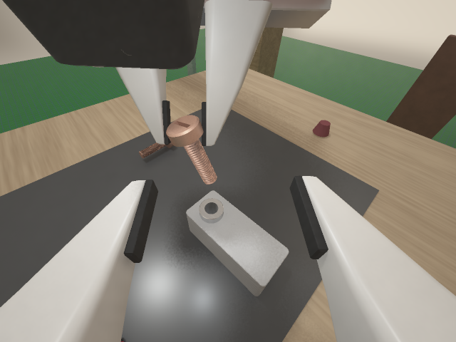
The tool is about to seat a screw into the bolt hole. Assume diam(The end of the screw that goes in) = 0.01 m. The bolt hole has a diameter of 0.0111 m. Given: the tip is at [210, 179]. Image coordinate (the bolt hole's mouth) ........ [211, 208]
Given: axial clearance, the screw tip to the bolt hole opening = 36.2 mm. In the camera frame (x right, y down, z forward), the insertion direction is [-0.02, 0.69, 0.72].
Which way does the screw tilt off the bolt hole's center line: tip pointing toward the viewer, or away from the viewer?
Toward
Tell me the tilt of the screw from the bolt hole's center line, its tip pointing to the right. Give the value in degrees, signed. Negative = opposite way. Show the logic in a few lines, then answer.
Tip at [210, 179]
30 mm back along its center line: [192, 145]
If it were straight, that would be at [209, 144]
The difference has a component of 16.7 px to the left
At about 1.76 px/mm, that's 16.7 / 1.76 = 9.5 mm
Its tail end leans asin(9.5 / 30) = 18° that way, so its tip points to the right
Answer: 18
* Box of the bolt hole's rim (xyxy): [204, 202, 218, 214]
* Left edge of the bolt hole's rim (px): [204, 208]
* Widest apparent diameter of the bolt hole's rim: 14 px
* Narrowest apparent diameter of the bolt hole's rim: 12 px
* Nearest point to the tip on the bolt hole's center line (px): [210, 179]
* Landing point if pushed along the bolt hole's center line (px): [211, 208]
